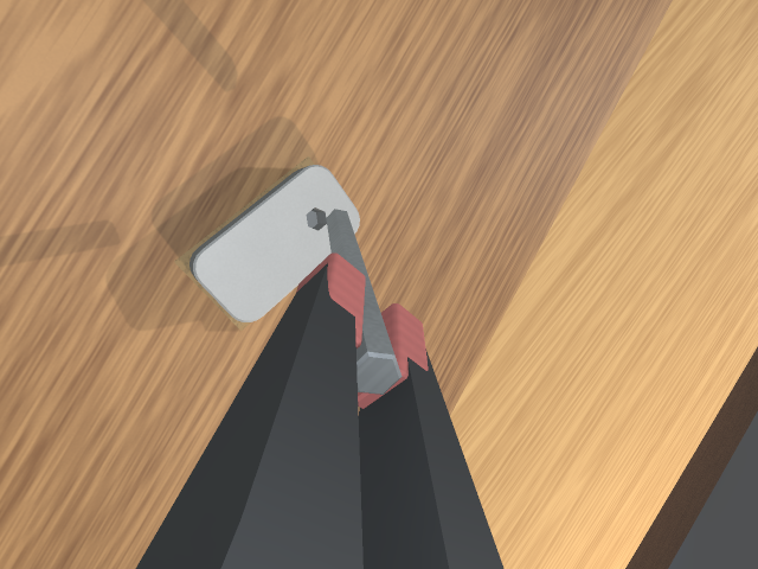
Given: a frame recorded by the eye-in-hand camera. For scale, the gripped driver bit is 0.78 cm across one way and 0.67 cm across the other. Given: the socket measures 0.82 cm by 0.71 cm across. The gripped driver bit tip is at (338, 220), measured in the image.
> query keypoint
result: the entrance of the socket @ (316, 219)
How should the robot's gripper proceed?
Tilt the gripped driver bit's rear end 15.2° up in the image and 19.7° farther from the camera, pivoting on its tip. Roll it 13.2° clockwise, as seen from its rear end. Move the gripped driver bit 0.5 mm up in the image. Then guide it straight in.
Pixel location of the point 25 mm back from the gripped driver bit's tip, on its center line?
(344, 245)
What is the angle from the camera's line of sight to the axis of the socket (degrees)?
20.1
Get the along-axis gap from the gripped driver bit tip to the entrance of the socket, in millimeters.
18.4
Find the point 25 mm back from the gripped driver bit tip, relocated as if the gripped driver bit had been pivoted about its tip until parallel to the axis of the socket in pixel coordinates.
(376, 219)
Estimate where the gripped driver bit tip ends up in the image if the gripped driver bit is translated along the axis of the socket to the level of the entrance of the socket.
(317, 220)
